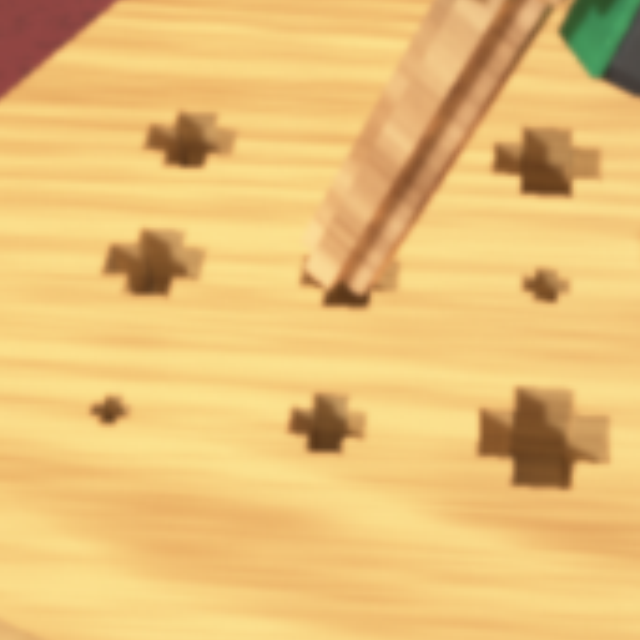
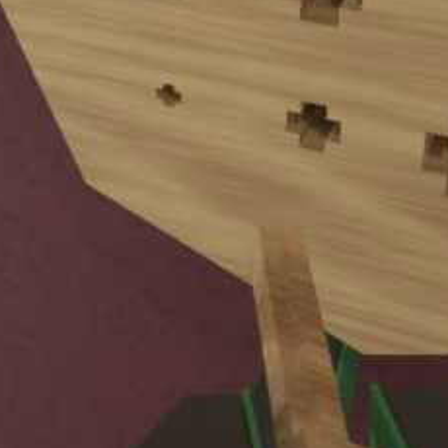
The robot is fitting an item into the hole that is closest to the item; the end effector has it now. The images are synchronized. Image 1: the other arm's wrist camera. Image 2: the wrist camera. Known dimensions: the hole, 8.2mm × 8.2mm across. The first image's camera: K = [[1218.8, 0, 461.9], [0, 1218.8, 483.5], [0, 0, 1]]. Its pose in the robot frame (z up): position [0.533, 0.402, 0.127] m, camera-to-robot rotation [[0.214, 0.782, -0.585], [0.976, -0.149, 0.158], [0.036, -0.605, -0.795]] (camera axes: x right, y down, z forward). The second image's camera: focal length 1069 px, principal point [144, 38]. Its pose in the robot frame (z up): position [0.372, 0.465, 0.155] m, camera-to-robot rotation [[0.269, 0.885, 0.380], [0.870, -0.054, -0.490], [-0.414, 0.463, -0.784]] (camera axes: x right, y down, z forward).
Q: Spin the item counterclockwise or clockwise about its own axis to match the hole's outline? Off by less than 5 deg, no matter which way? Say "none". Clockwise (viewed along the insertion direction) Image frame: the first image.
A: counterclockwise

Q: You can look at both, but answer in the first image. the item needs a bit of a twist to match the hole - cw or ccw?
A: ccw

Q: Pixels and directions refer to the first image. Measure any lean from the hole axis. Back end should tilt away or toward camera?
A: away

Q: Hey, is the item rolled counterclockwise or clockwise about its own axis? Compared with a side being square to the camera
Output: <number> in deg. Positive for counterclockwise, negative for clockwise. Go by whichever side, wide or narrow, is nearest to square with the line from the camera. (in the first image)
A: -16

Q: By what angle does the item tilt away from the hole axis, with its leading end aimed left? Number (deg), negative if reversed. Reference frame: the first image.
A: 25

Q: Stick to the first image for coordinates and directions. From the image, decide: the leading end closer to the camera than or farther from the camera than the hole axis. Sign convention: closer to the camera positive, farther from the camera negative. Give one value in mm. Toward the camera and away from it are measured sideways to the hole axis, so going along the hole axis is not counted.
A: 2

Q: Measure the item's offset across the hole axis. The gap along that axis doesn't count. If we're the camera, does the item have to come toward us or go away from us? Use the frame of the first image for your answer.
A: away from us
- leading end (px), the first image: [339, 262]
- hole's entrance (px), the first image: [327, 422]
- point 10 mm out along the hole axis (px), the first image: [322, 357]
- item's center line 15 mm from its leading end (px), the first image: [412, 140]
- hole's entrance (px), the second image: [312, 126]
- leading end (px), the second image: [276, 243]
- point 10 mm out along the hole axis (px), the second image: [292, 165]
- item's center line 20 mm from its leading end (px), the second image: [298, 362]
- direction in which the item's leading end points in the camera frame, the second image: [-0.02, -0.50, 0.87]
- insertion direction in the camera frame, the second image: [0.41, -0.46, 0.78]
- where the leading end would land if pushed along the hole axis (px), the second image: [329, 140]
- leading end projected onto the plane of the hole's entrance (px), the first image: [349, 436]

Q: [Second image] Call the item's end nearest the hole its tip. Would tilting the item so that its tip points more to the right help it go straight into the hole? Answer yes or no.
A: yes

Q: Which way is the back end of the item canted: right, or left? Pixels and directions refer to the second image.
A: It's canted right.
